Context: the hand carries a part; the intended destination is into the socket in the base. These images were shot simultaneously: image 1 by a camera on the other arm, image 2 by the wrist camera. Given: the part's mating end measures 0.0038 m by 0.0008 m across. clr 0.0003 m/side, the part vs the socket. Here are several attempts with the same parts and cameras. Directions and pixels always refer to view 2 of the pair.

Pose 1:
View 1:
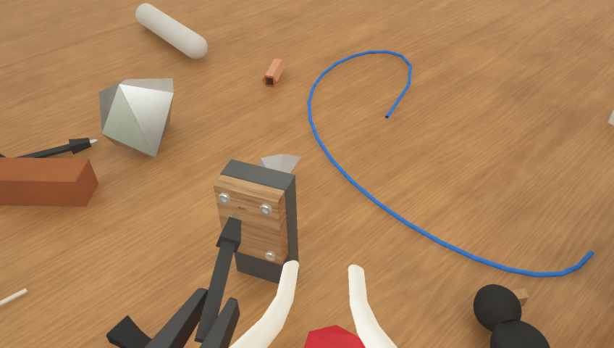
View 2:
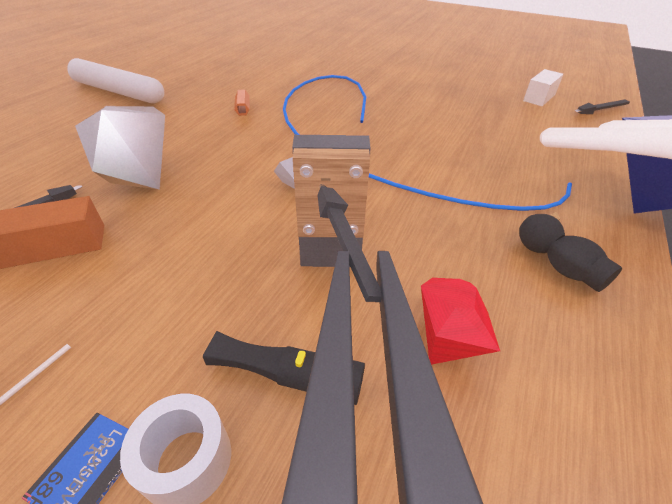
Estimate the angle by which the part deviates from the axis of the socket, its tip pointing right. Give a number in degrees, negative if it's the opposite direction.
-16.4
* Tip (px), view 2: (321, 184)
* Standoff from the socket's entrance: 3 mm

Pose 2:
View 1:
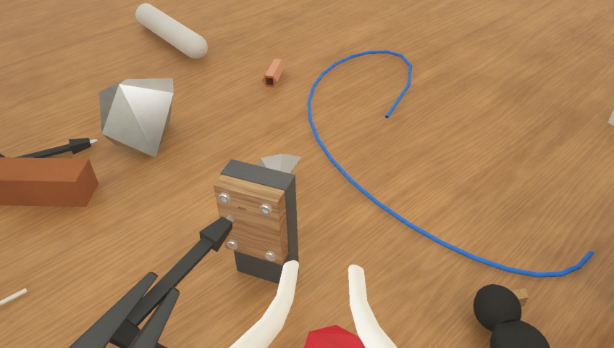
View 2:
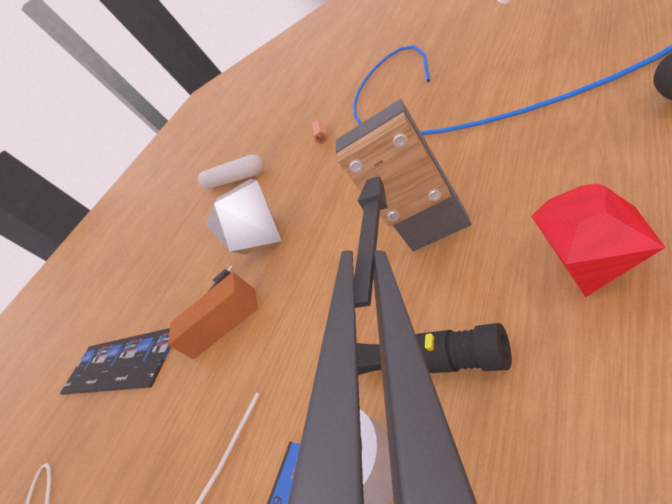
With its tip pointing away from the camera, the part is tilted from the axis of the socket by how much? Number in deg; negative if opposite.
-4.9
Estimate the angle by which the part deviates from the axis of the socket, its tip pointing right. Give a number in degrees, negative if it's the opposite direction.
9.2
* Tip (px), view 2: (376, 173)
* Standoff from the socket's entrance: 4 mm

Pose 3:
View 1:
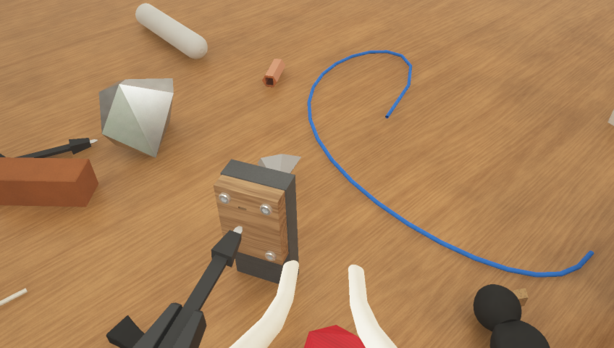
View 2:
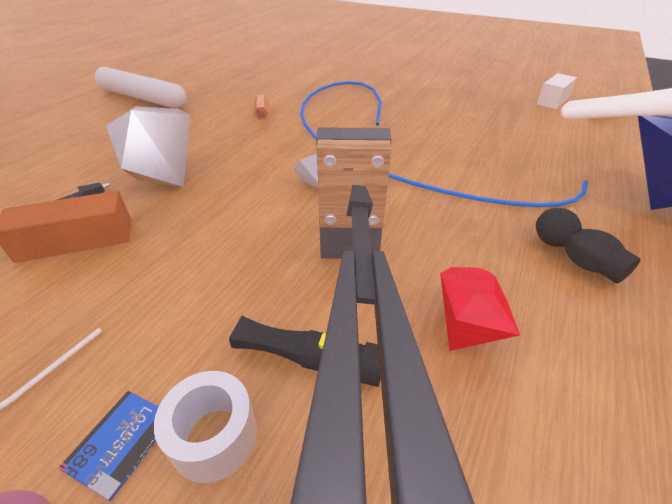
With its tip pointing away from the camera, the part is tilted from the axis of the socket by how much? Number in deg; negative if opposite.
-1.9
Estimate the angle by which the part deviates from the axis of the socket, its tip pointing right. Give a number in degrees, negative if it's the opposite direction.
-1.1
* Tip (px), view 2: (357, 182)
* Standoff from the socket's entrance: 10 mm
